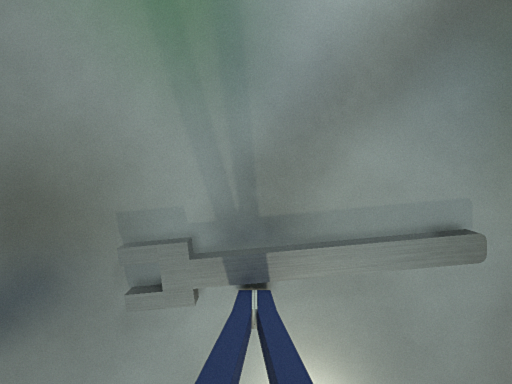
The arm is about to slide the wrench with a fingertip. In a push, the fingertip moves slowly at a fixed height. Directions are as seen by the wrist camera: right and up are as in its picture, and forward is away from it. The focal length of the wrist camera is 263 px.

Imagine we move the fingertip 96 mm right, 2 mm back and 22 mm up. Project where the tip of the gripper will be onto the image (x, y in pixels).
[423, 262]

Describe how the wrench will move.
It slides along with almost no turn.
